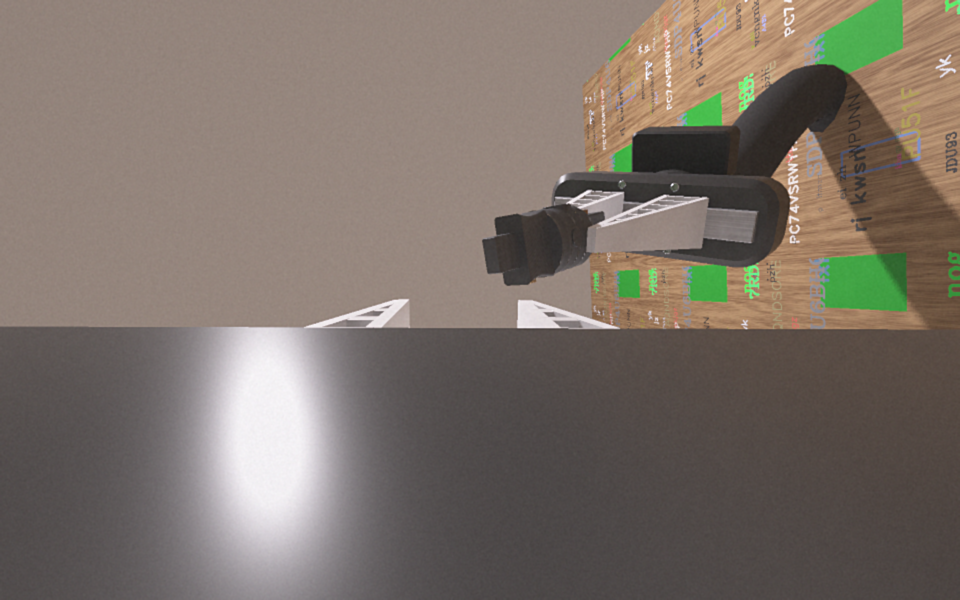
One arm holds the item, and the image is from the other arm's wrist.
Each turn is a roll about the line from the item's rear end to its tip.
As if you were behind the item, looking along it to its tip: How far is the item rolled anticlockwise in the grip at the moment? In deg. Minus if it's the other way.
-13
